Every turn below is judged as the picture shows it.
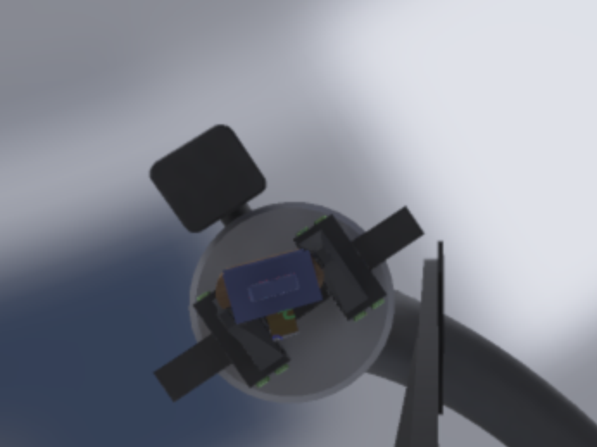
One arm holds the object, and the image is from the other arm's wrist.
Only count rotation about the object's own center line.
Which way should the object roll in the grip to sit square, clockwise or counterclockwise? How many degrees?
counterclockwise, 18°
